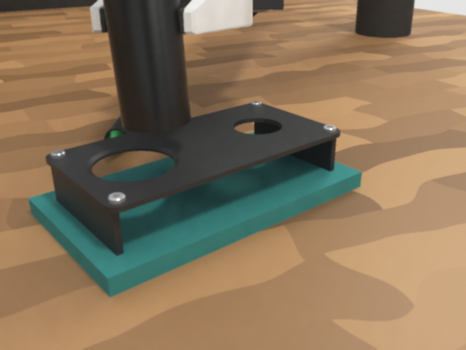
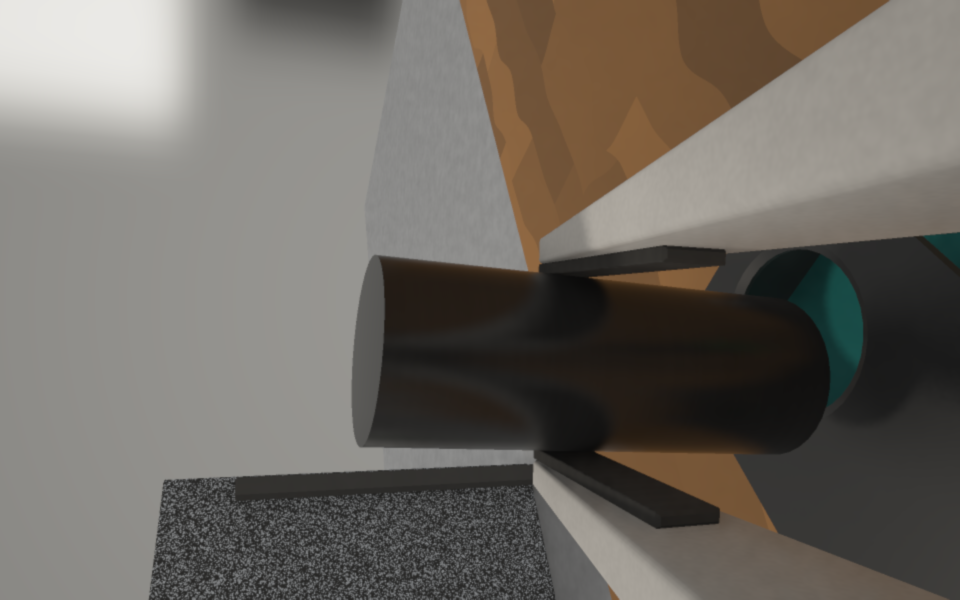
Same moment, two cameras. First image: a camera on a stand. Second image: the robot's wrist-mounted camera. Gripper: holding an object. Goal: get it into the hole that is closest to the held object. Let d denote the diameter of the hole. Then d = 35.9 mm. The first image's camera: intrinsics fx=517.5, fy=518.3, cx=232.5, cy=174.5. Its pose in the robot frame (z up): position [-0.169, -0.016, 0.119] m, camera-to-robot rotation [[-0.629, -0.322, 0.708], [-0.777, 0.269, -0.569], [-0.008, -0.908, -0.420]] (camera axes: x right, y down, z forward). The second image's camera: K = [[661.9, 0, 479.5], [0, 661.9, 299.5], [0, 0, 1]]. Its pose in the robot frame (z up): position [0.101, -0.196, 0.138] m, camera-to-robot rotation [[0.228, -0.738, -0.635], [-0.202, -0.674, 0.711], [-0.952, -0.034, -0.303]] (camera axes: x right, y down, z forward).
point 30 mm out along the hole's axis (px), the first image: (126, 94)
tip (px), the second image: (767, 375)
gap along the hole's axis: 15.0 mm
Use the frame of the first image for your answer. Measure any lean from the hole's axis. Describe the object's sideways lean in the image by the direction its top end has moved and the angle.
Left, 2.8°
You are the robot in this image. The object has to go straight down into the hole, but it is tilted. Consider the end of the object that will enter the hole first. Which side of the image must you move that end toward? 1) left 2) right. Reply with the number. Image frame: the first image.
1
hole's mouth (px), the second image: (788, 331)
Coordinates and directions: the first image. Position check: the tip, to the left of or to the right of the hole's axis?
right
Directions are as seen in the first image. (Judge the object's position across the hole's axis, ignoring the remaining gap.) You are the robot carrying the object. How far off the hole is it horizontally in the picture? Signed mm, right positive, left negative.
+11.5 mm
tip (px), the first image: (156, 121)
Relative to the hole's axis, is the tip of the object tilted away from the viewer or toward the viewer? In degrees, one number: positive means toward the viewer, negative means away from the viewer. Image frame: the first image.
1.3
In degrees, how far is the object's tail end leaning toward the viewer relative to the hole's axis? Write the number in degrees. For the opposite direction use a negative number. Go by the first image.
-1.3
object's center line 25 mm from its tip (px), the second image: (656, 368)
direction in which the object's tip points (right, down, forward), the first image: [0.06, 0.91, 0.41]
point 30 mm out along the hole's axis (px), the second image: (669, 328)
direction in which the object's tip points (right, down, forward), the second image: [0.95, 0.09, 0.31]
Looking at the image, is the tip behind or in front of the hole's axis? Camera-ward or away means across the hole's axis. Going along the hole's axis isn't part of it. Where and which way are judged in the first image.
behind
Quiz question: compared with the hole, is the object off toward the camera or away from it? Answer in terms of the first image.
Away from it
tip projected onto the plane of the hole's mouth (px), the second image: (828, 375)
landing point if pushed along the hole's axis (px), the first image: (159, 152)
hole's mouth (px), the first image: (133, 161)
